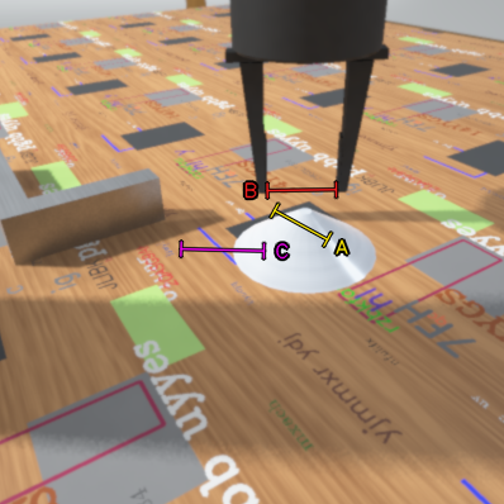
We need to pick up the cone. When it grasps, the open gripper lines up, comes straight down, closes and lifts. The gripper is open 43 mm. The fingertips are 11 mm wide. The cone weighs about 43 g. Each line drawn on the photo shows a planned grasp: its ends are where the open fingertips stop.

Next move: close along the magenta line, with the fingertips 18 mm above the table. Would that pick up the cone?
No.
